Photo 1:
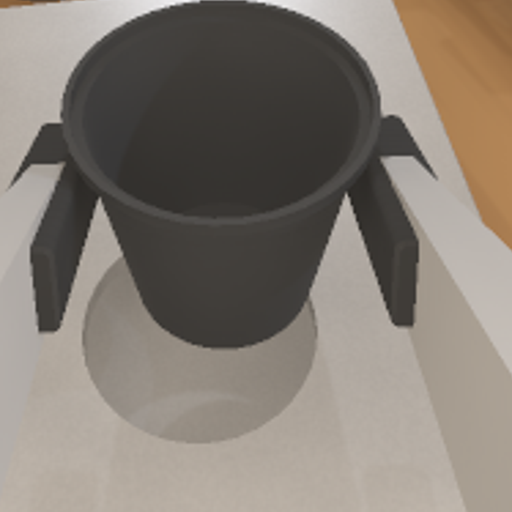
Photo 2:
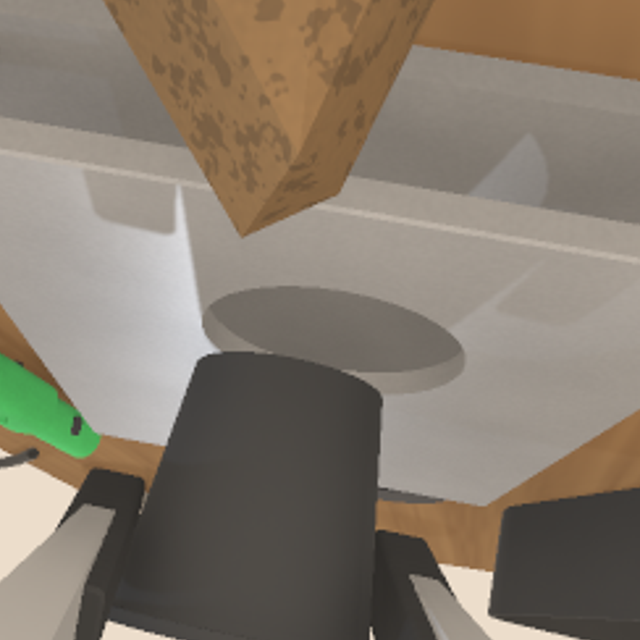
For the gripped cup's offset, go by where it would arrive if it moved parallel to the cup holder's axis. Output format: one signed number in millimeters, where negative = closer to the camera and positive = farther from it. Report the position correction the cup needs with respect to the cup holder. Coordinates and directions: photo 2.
-7.1

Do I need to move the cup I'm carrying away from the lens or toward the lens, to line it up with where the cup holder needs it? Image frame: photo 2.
I need to move it toward the lens.

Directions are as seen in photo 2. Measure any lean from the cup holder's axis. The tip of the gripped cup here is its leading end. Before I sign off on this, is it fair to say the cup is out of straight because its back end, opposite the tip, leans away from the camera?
Yes

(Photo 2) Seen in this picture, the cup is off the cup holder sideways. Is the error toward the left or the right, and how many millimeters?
Toward the left, 5.0 mm

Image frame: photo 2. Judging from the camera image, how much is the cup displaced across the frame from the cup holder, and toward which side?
5.0 mm toward the left
